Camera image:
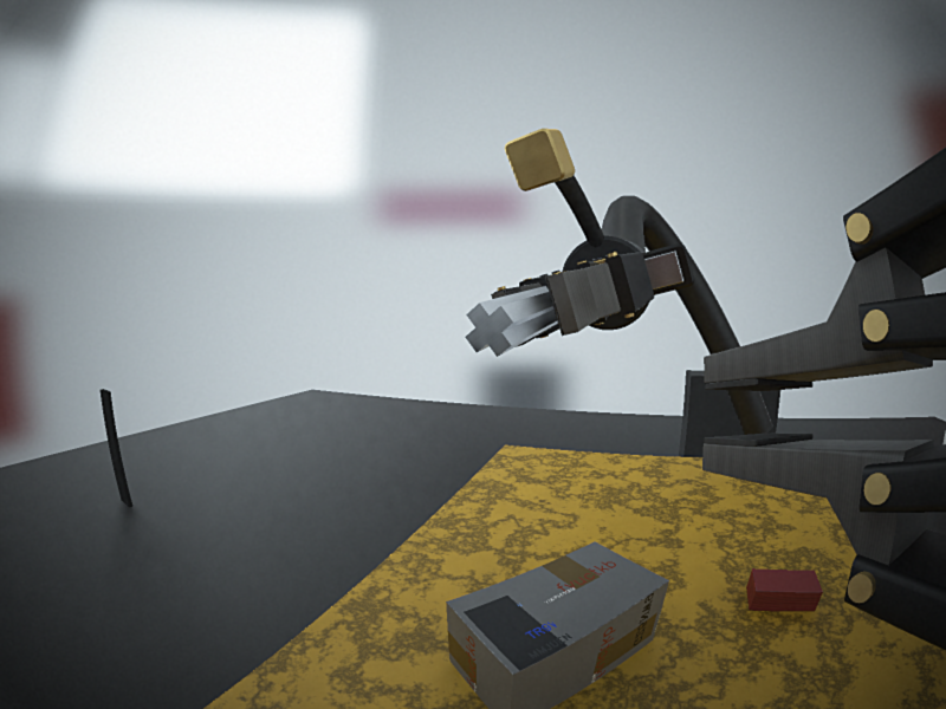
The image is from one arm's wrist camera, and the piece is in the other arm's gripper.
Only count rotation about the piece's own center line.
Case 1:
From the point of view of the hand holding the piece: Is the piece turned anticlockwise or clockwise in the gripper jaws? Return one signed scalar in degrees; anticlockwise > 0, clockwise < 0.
-22
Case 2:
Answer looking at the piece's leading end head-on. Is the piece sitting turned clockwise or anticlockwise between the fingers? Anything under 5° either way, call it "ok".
Anticlockwise
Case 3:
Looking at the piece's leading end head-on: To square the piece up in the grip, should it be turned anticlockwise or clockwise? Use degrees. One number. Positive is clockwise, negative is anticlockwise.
22
